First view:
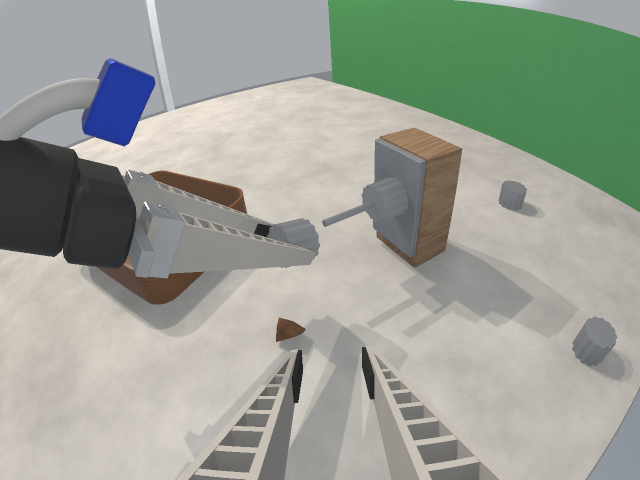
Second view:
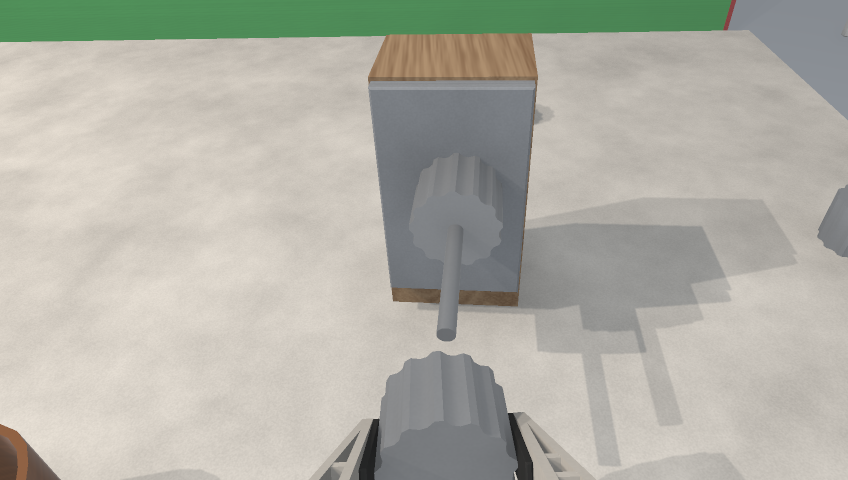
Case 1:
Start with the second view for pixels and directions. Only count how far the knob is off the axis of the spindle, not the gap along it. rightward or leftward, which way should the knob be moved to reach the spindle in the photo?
leftward
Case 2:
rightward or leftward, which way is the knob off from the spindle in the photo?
rightward
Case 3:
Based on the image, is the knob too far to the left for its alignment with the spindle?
No
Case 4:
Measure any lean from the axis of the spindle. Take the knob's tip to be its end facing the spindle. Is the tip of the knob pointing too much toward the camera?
No
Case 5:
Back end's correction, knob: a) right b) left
b
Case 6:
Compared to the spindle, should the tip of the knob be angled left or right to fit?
Right.
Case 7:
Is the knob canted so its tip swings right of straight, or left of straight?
Left
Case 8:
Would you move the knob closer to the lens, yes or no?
Yes
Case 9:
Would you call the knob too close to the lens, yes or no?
No
